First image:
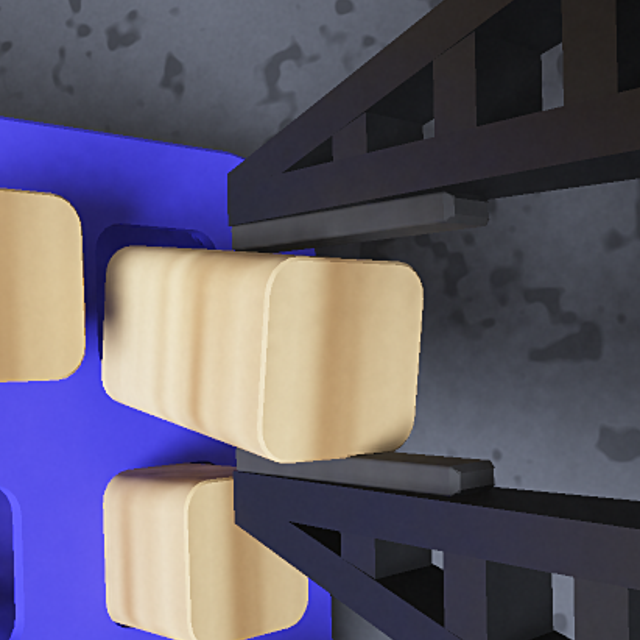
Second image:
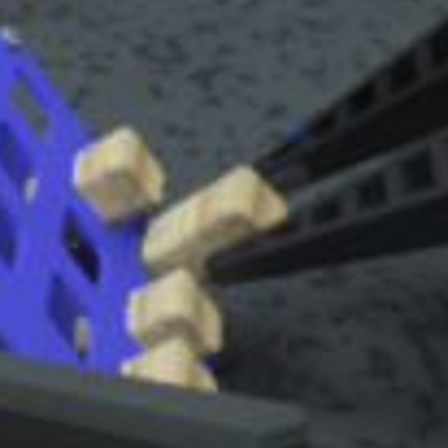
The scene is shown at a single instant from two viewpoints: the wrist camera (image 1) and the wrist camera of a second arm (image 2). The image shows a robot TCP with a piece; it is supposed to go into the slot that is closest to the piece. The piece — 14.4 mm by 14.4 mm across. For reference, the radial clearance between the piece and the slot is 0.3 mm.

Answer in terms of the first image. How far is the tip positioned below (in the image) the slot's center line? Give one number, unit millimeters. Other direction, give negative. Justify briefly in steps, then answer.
Tip at x=173, y=325, slot at x=161, y=302
Gap along the axis ≈ 4.7 mm
Pushed straight in, it lands at x=144, y=327
Its miss has a component of 23.1 px toward the bottom of the picture
Scale that way ≈ 10.23 px/mm
Offset = 23.1 / 10.23 = 2.3 mm
Answer: +2.3
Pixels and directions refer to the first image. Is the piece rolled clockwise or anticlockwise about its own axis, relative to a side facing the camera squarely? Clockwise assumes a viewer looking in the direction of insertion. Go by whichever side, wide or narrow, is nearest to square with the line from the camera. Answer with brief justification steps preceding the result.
Across its tip, its midline runs from x=169, y=401 to x=176, y=247
Square to the camera, that would run from x=158, y=400 to x=188, y=249
So it's rolled about 10° anticlockwise
Answer: Anticlockwise
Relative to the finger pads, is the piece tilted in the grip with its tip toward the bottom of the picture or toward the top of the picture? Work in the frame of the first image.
Up
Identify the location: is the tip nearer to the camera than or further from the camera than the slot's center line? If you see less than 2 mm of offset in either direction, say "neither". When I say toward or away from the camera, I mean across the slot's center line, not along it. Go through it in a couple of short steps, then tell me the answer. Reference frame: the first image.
The first image: tip at x=173, y=325, slot at x=161, y=302
The second image: tip at x=168, y=258, slot at x=156, y=268
Let g be the gap along the axis, d the offset away from the first image's camera, and s the offset downward in the first image
s ≈ 2.3 mm
In the first image it looks 0.8 mm out along the axis: 0.6 g + 0.8 d - 0.02 s = 0.8
In the second image it looks 3.3 mm out along the axis: 0.94 g + 0.19 d - 0.29 s = 3.3
Solving: g = 4.7 mm, d = -2.5 mm
Answer: Nearer
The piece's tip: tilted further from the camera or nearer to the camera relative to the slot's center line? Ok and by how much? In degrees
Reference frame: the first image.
Further, 9 degrees
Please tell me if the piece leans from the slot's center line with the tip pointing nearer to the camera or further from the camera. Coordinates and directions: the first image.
Further
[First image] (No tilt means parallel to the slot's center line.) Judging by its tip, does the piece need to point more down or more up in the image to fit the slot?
down
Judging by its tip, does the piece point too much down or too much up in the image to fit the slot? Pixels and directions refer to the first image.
up
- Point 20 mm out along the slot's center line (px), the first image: x=303, y=284
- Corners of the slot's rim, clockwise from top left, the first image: x=94, y=221, x=217, y=231, x=222, y=376, x=99, y=381
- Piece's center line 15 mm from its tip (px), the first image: x=261, y=343
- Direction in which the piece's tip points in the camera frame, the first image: [-0.54, -0.12, 0.84]
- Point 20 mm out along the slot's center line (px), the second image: x=235, y=229
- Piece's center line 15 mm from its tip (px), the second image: x=221, y=228
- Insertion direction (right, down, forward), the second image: [-0.78, 0.47, 0.41]
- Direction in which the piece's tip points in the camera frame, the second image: [-0.65, 0.50, 0.57]
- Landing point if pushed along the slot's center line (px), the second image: x=149, y=267
